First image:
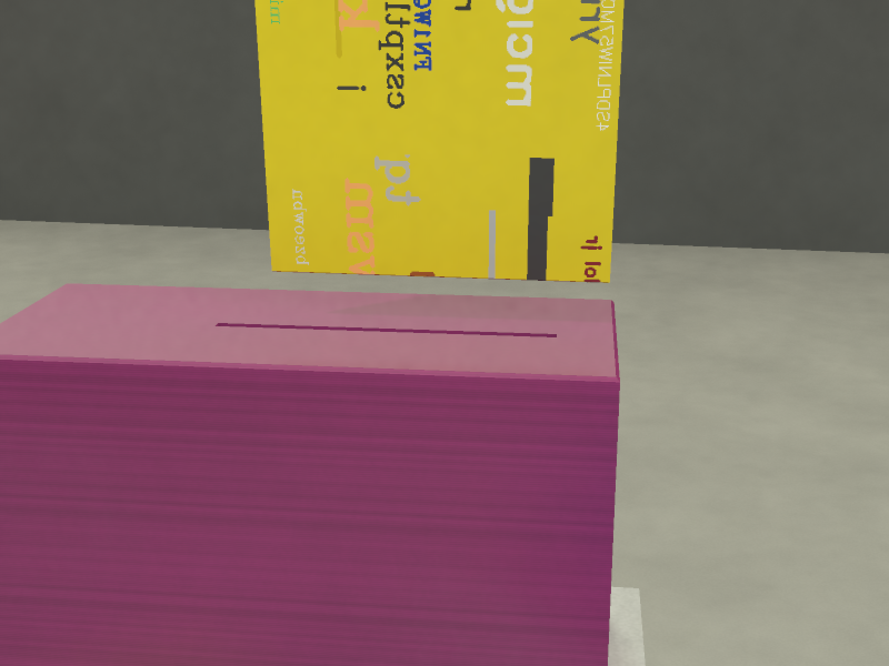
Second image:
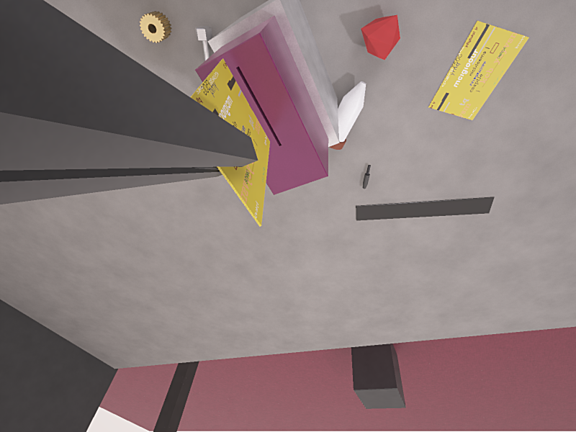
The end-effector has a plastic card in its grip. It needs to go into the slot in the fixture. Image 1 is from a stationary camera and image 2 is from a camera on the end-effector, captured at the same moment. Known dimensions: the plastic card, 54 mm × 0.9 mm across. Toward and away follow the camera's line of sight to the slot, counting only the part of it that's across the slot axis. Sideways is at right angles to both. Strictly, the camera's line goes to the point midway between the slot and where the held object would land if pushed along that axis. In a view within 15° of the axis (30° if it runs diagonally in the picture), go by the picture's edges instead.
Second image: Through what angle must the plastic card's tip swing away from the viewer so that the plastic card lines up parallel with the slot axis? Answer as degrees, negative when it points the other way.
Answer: -6.0
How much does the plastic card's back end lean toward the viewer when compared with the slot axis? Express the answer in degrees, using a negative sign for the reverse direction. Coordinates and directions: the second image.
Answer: 6.0
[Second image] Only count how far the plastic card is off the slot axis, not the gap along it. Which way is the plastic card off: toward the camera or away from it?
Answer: Toward the camera, 3 mm.
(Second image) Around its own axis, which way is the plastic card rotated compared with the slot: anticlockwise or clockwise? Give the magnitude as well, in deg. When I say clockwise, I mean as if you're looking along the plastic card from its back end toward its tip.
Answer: 0.0°
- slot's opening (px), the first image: (384,330)
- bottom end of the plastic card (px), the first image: (438,276)
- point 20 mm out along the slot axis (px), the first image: (382,206)
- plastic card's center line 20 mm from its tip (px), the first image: (437,154)
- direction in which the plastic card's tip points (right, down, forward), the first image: [0.01, 0.92, 0.39]
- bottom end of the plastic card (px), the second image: (247,103)
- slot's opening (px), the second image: (260,109)
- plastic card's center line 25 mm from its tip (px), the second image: (243,118)
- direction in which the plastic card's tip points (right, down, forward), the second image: [0.00, -0.61, 0.79]
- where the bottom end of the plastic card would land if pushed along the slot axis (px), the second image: (250,98)
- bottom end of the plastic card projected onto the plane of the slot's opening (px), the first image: (438,327)
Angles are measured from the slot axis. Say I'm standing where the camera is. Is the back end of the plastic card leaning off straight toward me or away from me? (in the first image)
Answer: Toward
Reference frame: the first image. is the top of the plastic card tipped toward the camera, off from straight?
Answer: yes
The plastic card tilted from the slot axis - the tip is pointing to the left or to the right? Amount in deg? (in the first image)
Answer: 0.6° right
